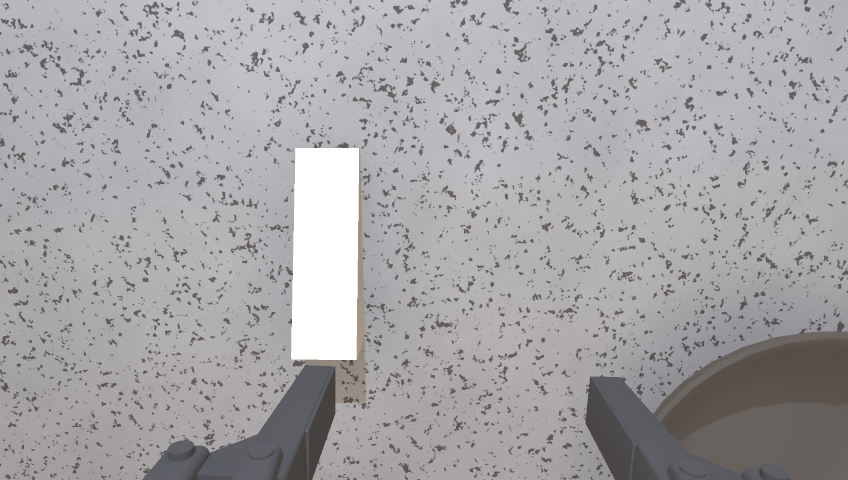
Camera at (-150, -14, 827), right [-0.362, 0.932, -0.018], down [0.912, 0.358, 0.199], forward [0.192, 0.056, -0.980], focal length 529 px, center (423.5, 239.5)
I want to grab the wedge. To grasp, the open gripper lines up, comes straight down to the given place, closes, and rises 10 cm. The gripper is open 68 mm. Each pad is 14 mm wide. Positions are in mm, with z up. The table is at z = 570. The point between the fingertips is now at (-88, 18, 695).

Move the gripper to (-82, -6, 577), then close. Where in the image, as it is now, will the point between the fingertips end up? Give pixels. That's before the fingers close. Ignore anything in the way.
(398, 271)

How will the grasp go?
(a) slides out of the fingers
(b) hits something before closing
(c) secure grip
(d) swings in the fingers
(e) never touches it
b

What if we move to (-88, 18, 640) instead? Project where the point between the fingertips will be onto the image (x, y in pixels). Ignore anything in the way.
(453, 323)
